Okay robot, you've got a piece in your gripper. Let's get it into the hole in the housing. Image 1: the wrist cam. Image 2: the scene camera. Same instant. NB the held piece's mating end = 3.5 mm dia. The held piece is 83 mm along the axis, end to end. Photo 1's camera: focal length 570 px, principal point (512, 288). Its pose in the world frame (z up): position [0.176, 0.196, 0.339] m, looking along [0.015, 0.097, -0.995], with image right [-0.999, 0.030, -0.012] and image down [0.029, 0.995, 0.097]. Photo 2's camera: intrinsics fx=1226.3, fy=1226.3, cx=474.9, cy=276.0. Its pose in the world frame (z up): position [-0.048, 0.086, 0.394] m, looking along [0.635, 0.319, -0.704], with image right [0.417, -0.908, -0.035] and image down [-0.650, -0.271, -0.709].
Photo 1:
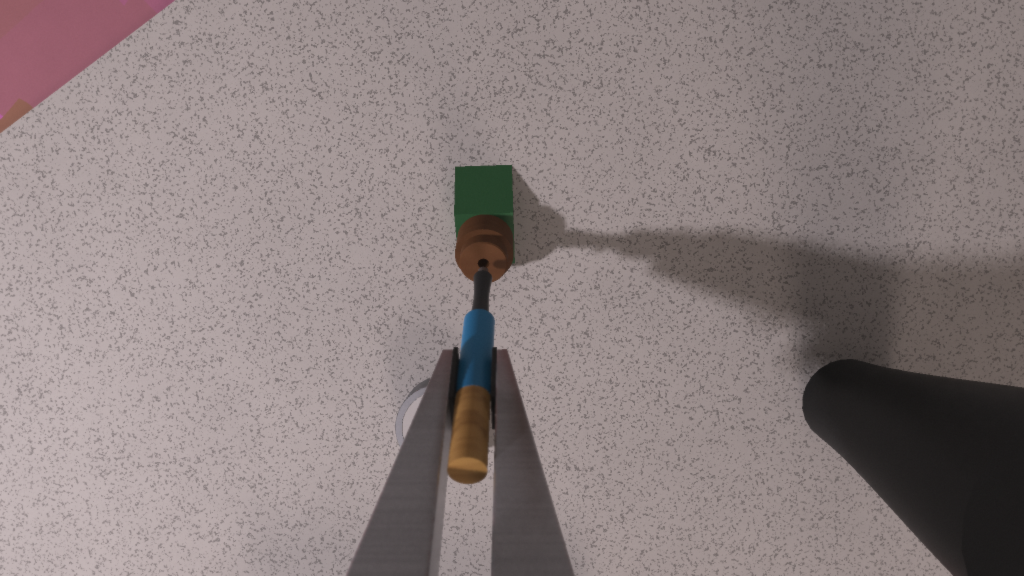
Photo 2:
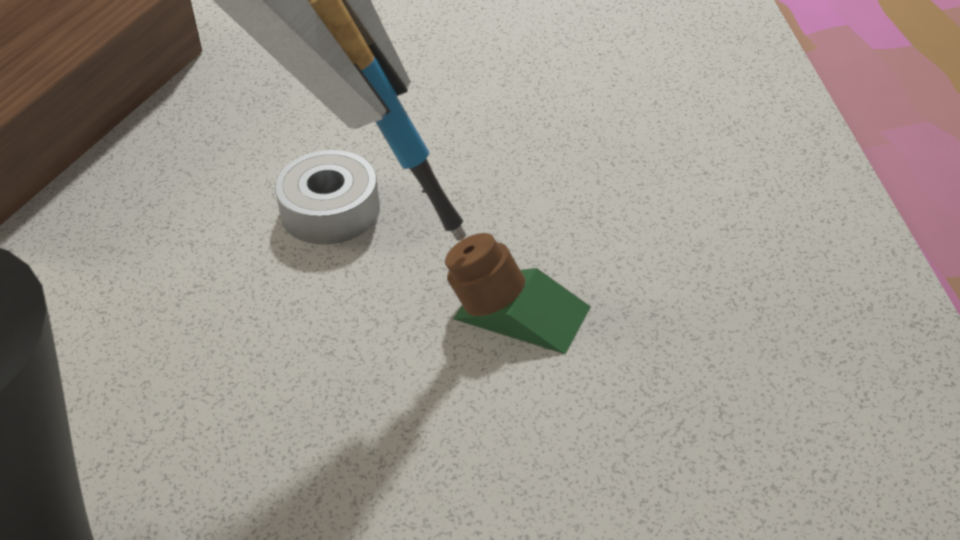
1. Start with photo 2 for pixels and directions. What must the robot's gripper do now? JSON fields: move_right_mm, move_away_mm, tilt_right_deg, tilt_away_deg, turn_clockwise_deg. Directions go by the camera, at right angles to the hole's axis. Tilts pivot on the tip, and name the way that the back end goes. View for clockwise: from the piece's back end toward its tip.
{"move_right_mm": 0.0, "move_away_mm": 0.2, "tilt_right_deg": 0, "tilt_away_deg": 0, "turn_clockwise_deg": 0}
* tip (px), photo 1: (483, 270)
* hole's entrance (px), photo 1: (483, 263)
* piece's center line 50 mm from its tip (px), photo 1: (475, 369)
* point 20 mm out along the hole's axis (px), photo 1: (481, 296)
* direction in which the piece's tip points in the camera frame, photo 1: [0.00, -0.54, 0.84]
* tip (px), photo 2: (461, 237)
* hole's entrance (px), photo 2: (468, 249)
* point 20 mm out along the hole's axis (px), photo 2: (437, 197)
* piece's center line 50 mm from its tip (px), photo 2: (379, 97)
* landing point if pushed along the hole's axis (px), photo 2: (468, 250)
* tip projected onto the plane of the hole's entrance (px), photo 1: (484, 263)
